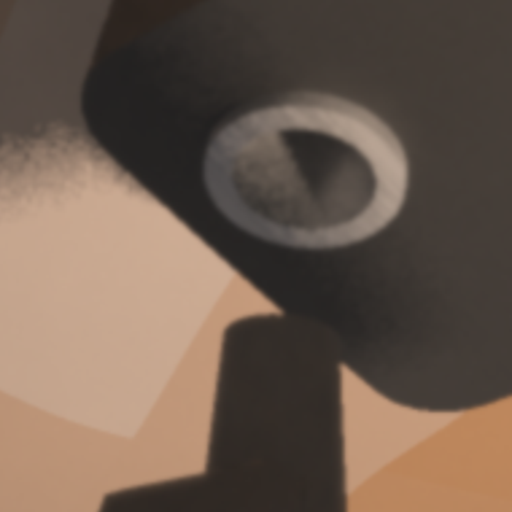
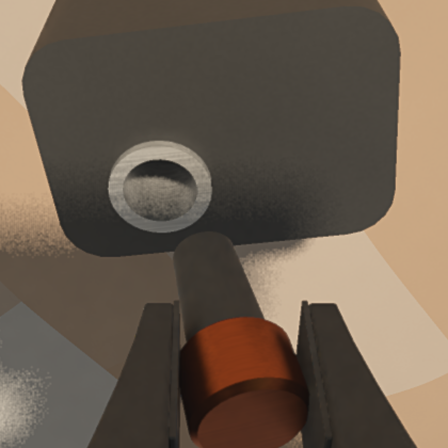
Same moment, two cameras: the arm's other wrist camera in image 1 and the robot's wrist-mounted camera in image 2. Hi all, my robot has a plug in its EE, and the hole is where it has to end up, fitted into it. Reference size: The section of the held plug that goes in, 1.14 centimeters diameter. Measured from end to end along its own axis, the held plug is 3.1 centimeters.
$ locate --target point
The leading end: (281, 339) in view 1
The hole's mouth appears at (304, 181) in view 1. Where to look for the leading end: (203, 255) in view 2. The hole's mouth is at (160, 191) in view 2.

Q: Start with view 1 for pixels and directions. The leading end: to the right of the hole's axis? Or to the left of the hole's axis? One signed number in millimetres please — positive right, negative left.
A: -0.4
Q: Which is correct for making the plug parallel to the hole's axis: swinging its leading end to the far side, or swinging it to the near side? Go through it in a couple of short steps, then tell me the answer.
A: If it were straight, the plug would be seen about 53° from end-on
It's seen about 64° from end-on
Its back end leans 64 - 53 = 11° to the far side, so its leading end points to the near side
Final answer: far side
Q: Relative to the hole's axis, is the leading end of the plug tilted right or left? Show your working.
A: Leading end at (281, 339)
10 mm back along its center line: (276, 452)
If it were straight, that would be at (270, 440)
The difference has a component of 6.5 px right
At about 12.9 px/mm, that's 6.5 / 12.9 = 0.5 mm
Its back end leans asin(0.5 / 10) = 3° that way, so its leading end points left
Final answer: left
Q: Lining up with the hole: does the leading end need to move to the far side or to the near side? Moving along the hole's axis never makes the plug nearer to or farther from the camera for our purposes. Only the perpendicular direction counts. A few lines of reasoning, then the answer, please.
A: View 1: leading end at (281, 339), hole at (304, 181)
View 2: leading end at (203, 255), hole at (160, 191)
Let g be the gap along the axis, d the offset away from view 1's camera, and s the offset to the right in view 1
s ≈ -0.4 mm
In view 1 it looks 13.3 mm out along the axis: 0.72 g + 0.69 d = 13.3
In view 2 it looks 7.5 mm across the axis (right is positive): 0.87 d + 0.49 s = 7.5
Solving: g = 10.0 mm, d = 8.8 mm
Final answer: near side
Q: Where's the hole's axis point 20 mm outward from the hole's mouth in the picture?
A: (282, 377)
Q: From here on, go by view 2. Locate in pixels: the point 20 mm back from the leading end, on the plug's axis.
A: (232, 354)
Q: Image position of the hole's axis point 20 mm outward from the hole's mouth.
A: (154, 270)
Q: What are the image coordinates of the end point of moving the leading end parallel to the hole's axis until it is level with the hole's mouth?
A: (203, 217)
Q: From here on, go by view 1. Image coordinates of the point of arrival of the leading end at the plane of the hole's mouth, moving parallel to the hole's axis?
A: (291, 249)
